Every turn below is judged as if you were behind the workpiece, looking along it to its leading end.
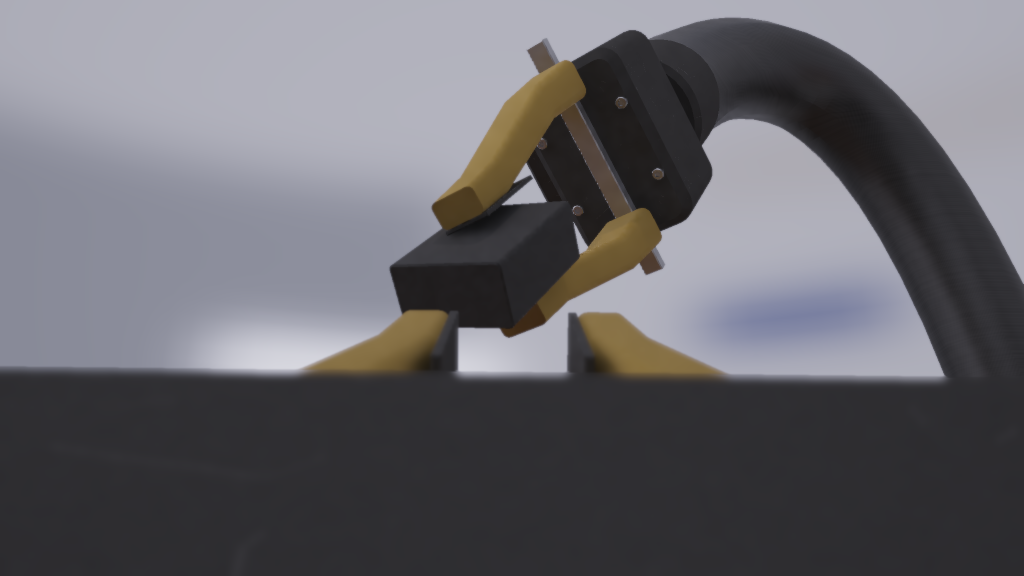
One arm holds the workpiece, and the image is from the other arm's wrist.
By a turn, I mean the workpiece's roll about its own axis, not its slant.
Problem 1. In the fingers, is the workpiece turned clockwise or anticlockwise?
anticlockwise
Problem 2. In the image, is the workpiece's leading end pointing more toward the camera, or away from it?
toward
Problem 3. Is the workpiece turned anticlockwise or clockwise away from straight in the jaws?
anticlockwise
